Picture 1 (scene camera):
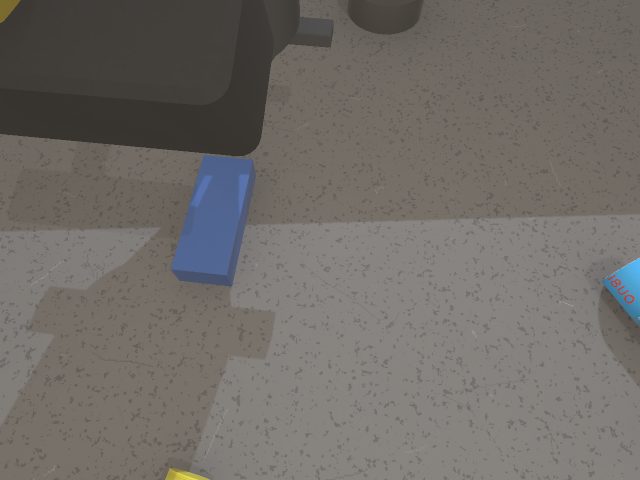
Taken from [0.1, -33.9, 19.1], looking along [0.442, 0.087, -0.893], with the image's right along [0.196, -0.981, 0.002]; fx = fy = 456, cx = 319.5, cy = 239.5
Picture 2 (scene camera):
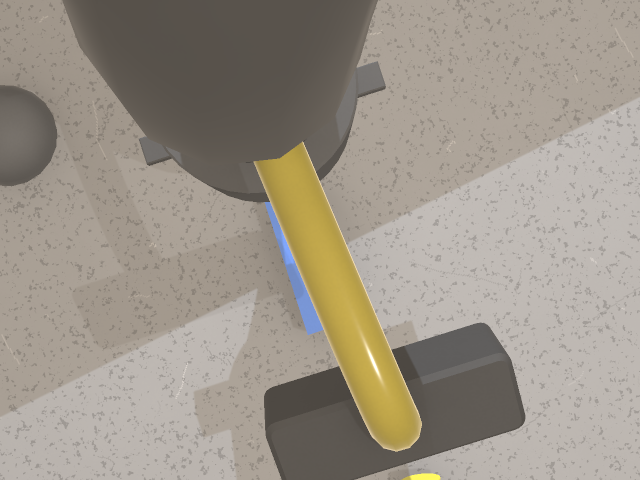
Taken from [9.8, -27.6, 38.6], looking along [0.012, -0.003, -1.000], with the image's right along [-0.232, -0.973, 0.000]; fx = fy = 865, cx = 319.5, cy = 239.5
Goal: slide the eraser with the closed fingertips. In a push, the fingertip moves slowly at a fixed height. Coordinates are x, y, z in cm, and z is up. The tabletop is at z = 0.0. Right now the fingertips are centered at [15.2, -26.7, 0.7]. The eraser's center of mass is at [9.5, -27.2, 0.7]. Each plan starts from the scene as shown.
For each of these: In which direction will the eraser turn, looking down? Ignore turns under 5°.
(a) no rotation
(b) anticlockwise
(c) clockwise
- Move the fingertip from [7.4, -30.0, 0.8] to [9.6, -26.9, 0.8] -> c
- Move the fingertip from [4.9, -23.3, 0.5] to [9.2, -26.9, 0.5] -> b
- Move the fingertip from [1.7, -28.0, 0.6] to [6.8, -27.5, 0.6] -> a
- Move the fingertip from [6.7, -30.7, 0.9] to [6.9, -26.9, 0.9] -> c
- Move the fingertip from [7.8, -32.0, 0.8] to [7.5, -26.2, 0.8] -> c
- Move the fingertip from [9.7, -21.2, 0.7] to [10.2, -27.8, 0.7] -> c
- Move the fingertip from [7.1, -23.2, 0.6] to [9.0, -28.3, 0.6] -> b
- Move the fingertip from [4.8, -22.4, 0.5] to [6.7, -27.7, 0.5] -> b
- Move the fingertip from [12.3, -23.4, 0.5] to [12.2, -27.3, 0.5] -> c
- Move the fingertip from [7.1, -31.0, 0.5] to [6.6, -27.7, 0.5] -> c
